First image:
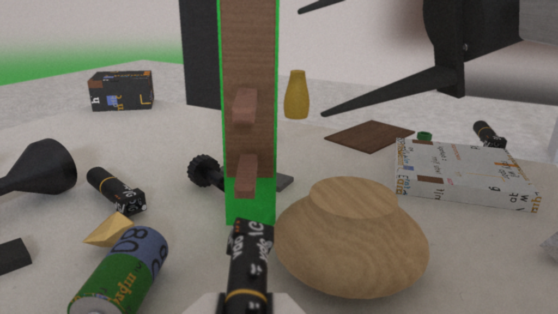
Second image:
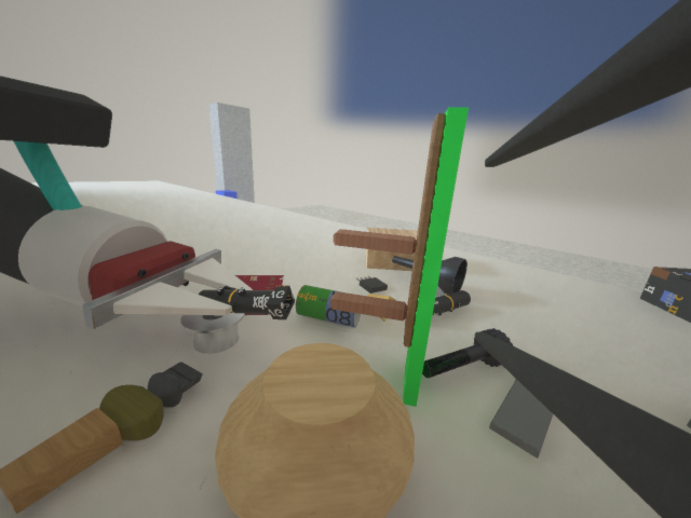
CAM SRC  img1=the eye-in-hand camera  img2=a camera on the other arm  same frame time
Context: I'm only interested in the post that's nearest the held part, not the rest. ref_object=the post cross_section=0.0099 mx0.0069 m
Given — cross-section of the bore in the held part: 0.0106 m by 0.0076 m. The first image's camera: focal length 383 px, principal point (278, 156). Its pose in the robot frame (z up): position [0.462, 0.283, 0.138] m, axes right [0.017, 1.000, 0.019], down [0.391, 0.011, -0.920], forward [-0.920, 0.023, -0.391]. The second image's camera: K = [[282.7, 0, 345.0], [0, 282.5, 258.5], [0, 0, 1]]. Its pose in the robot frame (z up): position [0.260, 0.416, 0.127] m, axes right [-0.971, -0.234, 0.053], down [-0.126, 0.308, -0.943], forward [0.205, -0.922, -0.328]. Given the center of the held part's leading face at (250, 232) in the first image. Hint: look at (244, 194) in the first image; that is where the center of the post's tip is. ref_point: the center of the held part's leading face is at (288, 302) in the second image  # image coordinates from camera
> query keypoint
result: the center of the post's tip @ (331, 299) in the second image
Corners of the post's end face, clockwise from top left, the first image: (237, 191), (250, 191), (250, 197), (237, 197)
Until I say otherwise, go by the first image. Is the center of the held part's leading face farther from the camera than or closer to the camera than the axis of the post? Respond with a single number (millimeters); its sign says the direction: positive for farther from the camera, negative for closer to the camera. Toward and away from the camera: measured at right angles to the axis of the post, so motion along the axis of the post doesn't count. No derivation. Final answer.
4
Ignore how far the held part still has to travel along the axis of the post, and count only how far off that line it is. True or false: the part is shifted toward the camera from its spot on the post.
False
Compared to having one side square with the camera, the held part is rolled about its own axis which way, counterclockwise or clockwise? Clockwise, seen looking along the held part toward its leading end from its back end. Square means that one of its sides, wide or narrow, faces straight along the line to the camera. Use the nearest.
Clockwise
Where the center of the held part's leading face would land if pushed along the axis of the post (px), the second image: (329, 309)
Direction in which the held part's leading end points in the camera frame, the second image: [0.97, -0.02, -0.25]
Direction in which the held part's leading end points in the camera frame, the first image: [-0.01, -0.53, 0.85]
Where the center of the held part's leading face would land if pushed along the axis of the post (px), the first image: (253, 201)
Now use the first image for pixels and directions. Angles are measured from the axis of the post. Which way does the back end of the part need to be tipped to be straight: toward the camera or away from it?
The back end needs to be tipped toward the camera.
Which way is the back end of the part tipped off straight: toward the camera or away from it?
The back end is tipped away from the camera.
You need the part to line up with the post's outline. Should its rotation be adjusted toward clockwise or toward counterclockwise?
It should be adjusted toward counterclockwise.
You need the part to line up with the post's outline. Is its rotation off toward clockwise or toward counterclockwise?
It's off toward clockwise.
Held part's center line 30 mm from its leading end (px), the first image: (246, 291)
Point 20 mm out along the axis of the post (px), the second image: (300, 294)
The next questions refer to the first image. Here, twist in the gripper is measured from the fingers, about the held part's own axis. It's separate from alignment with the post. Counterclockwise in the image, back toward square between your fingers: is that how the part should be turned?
Yes
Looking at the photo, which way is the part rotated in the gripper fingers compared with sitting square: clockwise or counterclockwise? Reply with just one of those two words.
clockwise
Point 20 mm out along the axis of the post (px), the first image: (241, 216)
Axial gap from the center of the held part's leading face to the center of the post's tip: 26 mm
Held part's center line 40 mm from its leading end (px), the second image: (230, 301)
